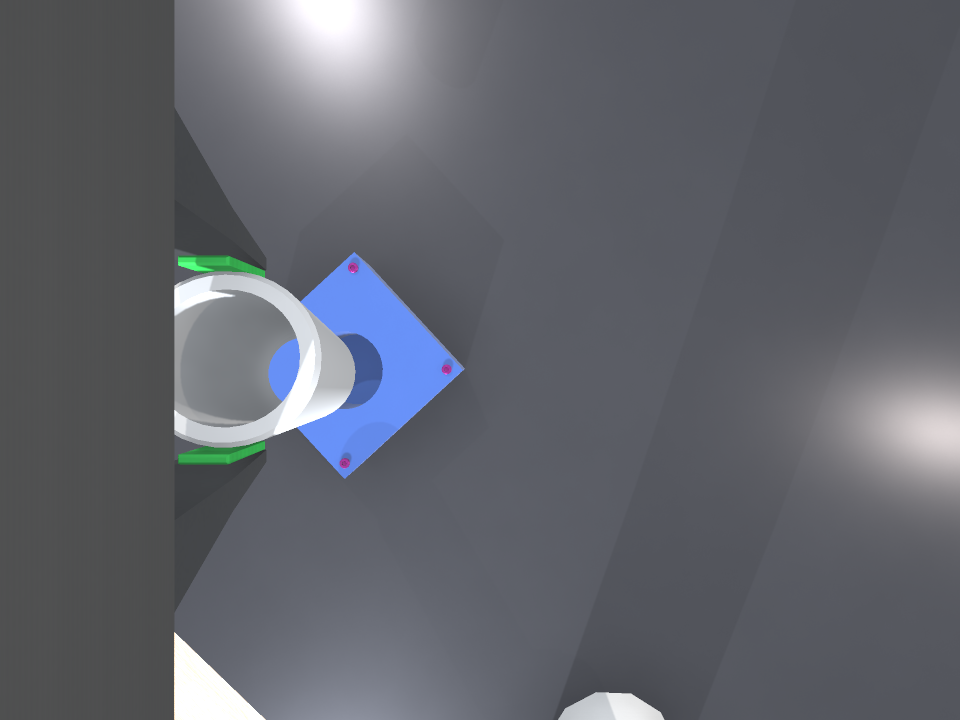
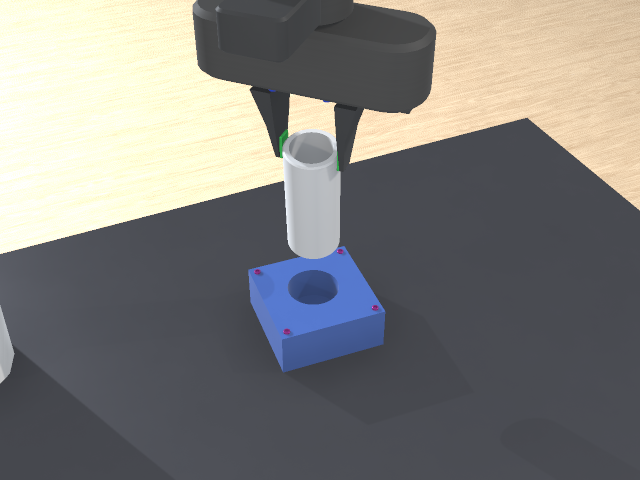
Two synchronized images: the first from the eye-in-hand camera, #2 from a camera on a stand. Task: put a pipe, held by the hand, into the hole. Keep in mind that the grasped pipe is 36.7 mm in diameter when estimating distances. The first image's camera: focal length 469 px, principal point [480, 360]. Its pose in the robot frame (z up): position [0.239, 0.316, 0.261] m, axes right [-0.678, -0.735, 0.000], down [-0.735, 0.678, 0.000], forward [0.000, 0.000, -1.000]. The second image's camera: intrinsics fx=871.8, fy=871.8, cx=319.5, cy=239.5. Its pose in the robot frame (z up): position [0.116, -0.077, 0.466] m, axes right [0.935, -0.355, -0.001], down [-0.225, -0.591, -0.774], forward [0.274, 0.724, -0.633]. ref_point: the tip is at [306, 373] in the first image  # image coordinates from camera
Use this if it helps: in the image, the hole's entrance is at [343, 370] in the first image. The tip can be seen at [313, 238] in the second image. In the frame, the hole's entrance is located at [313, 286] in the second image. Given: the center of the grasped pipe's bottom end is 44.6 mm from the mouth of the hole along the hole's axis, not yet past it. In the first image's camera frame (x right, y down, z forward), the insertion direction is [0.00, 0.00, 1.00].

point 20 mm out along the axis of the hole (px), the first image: [330, 371]
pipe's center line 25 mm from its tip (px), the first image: [293, 370]
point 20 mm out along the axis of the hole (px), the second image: [313, 266]
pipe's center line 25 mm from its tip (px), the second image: [313, 215]
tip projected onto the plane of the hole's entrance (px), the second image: [314, 285]
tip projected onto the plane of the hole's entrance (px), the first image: [340, 370]
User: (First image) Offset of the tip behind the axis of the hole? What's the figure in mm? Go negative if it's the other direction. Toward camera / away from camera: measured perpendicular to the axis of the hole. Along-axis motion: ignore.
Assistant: 1.5
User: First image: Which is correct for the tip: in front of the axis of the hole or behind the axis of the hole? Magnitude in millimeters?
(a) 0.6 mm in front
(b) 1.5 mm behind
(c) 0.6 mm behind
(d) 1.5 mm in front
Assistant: b
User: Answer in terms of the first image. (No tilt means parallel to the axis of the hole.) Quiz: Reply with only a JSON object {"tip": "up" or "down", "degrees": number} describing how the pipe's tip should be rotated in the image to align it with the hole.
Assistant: {"tip": "up", "degrees": 3}
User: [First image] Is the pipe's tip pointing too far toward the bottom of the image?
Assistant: Yes
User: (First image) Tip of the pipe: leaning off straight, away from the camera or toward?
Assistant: Away
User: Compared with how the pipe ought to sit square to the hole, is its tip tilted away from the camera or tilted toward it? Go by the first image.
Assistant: Away from the camera
